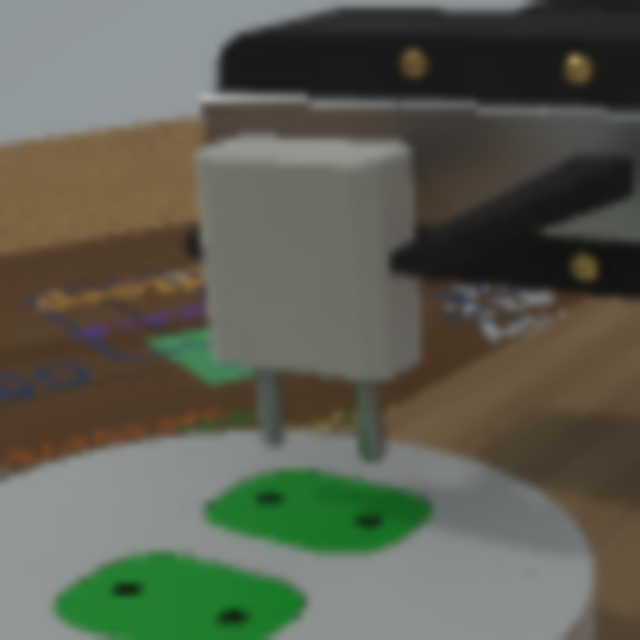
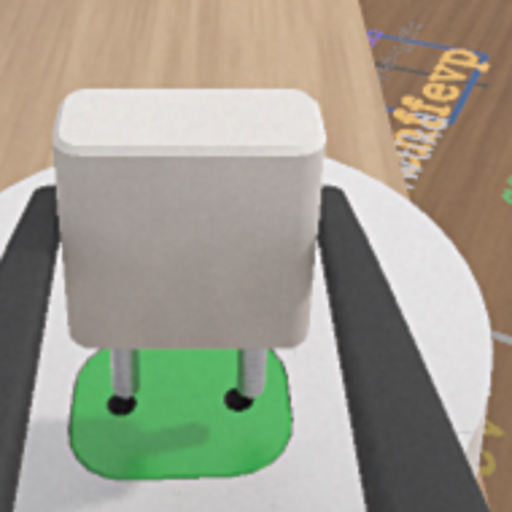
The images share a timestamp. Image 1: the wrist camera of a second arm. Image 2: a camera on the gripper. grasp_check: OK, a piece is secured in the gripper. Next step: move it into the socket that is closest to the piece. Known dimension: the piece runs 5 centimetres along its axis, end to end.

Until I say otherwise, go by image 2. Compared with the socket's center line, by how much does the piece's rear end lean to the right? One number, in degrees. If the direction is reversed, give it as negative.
3
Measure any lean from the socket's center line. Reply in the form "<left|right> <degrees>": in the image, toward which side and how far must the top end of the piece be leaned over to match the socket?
left 3
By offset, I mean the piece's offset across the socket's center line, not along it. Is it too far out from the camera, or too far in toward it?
Too far in toward the camera, 4.7 mm.
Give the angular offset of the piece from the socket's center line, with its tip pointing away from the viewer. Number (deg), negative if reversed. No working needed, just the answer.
0
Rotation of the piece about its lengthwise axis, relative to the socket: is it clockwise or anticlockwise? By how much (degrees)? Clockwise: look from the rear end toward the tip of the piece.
0 deg
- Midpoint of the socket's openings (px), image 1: [318, 509]
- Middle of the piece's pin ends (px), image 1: [322, 450]
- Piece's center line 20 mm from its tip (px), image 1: [314, 332]
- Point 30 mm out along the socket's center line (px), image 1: [314, 332]
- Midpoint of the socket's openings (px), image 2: [180, 401]
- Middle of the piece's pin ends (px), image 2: [188, 388]
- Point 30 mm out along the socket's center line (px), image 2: [167, 260]
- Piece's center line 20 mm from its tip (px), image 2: [188, 290]
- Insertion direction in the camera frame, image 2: [0.06, 0.87, 0.49]
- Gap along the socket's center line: 8.3 mm
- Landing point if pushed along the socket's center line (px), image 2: [191, 424]
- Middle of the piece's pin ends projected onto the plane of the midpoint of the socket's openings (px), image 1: [323, 497]
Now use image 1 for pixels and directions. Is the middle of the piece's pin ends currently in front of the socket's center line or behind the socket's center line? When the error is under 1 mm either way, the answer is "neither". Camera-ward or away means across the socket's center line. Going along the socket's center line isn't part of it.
Behind
